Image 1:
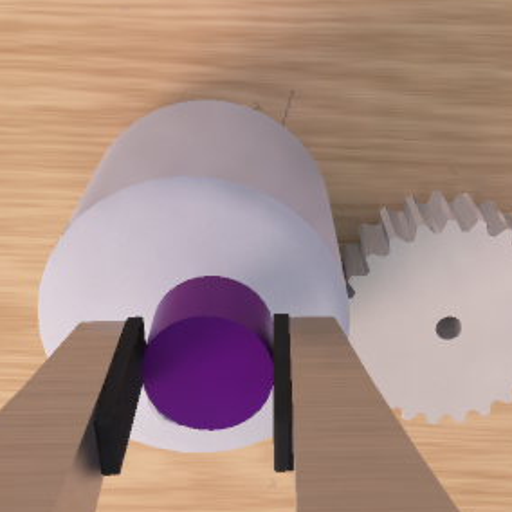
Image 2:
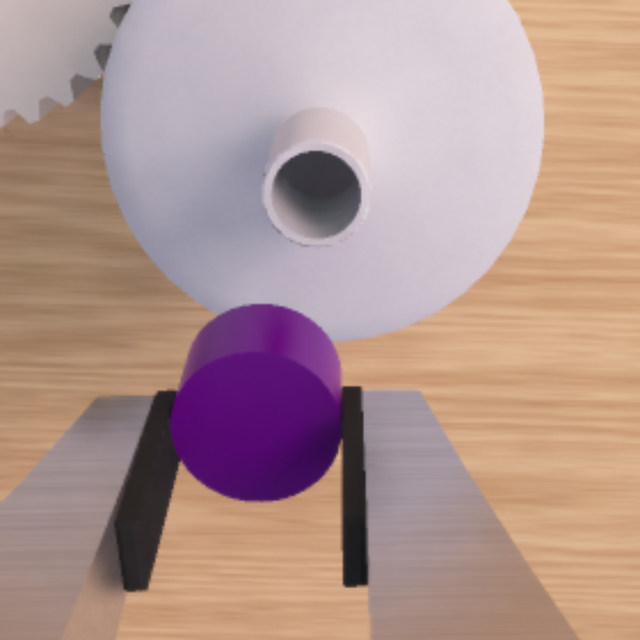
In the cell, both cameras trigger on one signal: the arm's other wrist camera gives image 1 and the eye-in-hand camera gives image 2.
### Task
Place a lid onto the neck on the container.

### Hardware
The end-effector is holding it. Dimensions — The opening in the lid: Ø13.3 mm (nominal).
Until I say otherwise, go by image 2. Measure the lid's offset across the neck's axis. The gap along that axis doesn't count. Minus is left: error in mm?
-3 mm

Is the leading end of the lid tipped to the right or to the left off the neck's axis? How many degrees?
1° left

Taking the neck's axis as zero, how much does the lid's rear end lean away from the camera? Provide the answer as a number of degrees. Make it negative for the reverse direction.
0

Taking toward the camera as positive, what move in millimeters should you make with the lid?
17 mm
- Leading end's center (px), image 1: (213, 330)
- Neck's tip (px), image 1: (184, 399)
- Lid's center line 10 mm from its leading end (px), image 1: (208, 367)
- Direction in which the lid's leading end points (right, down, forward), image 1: [-0.01, -0.47, 0.88]
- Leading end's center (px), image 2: (264, 374)
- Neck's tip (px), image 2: (316, 195)
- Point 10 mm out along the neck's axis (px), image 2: (312, 225)
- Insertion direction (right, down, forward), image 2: [0.00, -0.46, 0.89]
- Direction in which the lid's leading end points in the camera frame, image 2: [-0.01, -0.47, 0.88]
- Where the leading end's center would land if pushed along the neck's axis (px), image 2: (269, 341)
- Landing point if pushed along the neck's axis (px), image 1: (216, 301)

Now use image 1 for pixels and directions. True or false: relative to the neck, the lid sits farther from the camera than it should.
False

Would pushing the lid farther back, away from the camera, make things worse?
No
